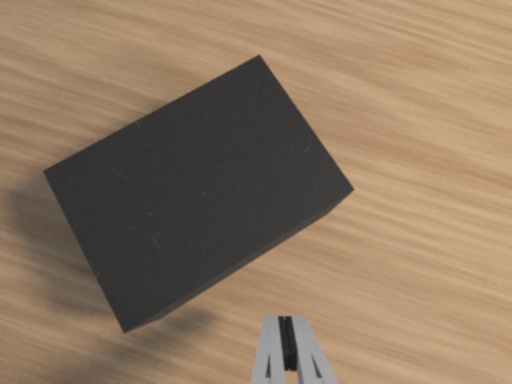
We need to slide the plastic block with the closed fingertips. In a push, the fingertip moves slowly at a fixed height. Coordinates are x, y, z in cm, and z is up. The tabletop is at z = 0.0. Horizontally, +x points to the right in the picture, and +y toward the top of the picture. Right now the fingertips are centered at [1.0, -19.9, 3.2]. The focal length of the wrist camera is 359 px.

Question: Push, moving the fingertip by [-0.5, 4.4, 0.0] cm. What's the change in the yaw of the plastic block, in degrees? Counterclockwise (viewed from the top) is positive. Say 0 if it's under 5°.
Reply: 24

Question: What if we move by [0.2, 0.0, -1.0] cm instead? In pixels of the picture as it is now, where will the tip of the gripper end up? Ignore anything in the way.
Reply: [287, 320]

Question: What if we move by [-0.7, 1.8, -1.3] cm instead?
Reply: [261, 267]

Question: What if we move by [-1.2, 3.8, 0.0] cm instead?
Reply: [247, 205]

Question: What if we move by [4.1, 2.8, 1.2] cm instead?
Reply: [422, 230]

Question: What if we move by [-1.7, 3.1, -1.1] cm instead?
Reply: [233, 231]
